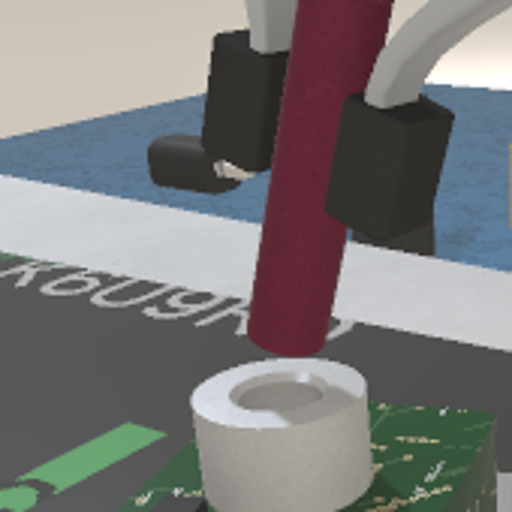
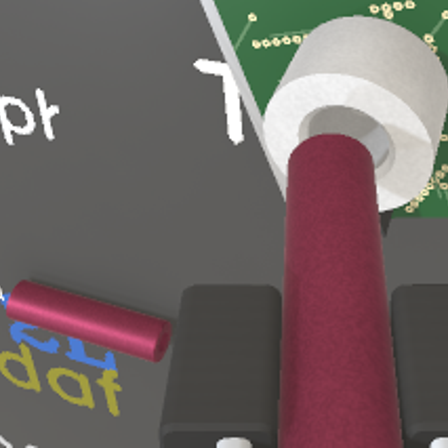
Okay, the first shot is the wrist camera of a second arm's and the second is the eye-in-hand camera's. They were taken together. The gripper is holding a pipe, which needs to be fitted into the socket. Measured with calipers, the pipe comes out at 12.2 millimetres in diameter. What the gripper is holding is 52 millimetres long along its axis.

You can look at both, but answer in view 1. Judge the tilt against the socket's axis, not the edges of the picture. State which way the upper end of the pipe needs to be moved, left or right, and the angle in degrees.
Left, 14 degrees

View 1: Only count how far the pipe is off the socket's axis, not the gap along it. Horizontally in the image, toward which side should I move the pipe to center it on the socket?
The left.

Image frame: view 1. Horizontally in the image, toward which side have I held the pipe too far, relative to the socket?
The right.

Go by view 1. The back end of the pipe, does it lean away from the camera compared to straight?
No

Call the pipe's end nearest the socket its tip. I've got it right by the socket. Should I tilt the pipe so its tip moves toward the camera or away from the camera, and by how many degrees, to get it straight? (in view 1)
Tip toward the camera, 11°

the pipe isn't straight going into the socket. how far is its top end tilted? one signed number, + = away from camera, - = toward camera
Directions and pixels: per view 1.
-11°

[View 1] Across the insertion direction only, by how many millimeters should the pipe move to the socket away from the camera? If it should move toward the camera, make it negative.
-2 mm

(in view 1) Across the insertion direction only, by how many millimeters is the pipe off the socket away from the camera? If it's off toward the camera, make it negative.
+2 mm
